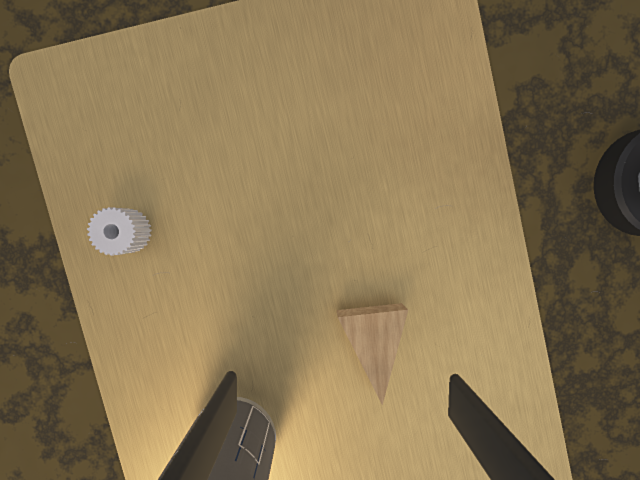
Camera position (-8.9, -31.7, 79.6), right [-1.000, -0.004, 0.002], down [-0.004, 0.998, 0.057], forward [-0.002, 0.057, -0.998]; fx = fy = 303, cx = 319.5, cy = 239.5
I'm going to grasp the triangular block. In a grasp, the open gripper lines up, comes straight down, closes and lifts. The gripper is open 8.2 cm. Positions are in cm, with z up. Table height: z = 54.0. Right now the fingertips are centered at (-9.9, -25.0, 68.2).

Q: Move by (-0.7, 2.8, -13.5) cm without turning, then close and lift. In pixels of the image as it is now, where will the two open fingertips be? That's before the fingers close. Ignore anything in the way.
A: (289, 334) and (387, 336)

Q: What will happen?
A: A finger hits the triangular block on the way in.

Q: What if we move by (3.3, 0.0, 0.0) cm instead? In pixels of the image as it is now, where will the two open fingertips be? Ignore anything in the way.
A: (153, 392) and (363, 394)

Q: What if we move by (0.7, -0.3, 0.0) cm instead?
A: (220, 385) and (430, 387)
